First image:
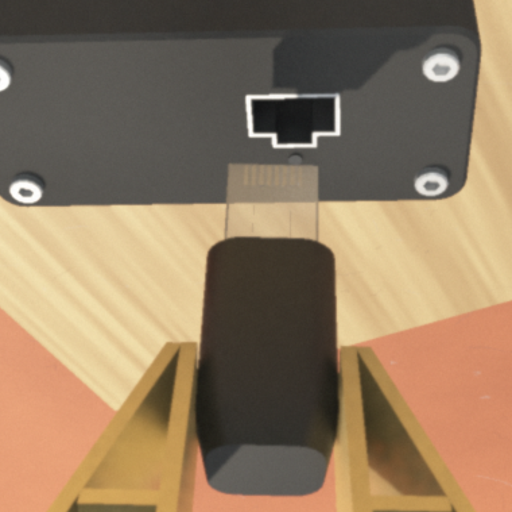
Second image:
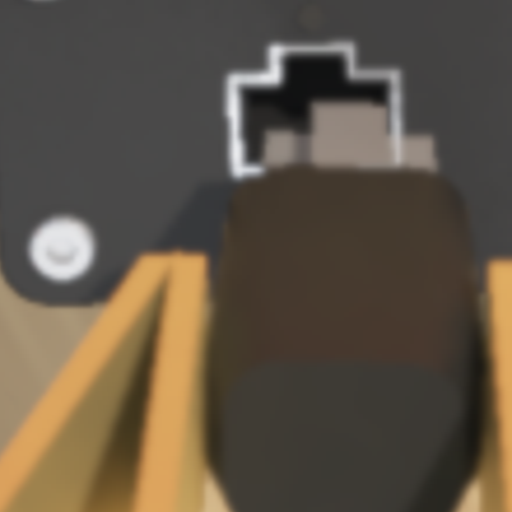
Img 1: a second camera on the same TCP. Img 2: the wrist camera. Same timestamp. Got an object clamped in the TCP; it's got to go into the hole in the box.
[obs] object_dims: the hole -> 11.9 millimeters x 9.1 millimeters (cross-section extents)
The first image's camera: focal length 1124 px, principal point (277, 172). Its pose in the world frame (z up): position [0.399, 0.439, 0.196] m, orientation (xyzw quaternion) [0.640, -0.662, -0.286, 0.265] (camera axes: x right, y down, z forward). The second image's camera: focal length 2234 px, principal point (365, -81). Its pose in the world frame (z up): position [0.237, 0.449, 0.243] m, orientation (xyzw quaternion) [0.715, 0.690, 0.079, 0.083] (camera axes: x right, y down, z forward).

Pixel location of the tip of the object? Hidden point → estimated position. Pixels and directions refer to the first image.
(272, 180)

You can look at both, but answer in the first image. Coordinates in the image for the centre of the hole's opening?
(293, 115)

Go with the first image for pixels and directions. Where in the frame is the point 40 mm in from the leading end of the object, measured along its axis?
(266, 450)

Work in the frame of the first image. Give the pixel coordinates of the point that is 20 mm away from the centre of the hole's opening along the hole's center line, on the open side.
(292, 222)

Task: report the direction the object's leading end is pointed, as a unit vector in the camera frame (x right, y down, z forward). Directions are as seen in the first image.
[0.02, -0.72, 0.70]

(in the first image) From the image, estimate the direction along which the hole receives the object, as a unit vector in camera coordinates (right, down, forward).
[0.01, -0.72, 0.70]

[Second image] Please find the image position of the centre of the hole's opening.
(315, 122)

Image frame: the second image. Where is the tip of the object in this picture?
(349, 178)

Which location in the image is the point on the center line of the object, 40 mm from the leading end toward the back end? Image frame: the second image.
(343, 432)

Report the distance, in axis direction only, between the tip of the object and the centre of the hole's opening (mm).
12.6 mm

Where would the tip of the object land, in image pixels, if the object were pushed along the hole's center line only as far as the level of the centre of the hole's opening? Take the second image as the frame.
(350, 122)

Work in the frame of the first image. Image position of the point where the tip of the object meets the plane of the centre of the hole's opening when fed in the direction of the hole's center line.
(274, 115)

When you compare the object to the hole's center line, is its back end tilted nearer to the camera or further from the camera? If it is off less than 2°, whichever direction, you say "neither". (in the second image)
neither
